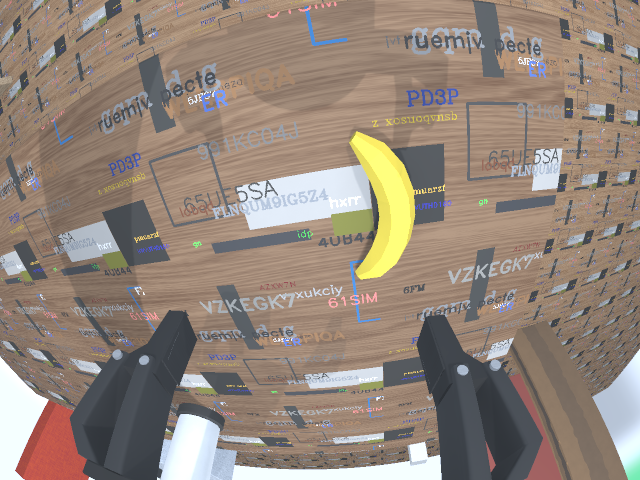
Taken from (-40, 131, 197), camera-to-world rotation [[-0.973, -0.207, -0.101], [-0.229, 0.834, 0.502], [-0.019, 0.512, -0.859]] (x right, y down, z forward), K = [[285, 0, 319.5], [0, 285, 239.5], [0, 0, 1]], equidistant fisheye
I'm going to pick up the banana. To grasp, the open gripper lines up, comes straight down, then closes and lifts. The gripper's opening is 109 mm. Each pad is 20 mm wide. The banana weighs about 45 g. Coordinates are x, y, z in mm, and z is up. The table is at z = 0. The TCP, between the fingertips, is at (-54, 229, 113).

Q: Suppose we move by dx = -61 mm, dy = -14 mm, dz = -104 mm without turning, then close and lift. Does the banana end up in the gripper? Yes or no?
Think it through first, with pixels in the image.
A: Open fingertips: (323, 225) and (459, 227)
Their height above the table: 9 mm
Way in: clear.
The fingers overlap it by 14 mm from their tips.
Width at the pads: 28 mm
Once gripped, the pads press on it about 5° from head-on.
Weight: about 45 g
Center of mass: (388, 215), 12 mm horizontally from the middle of where it's gripped
The pads can hold that.
Answer: Yes

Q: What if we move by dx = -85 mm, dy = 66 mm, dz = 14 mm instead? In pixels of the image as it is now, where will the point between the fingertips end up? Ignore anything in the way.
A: (410, 425)

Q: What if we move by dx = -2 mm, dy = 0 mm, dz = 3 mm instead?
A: (306, 339)
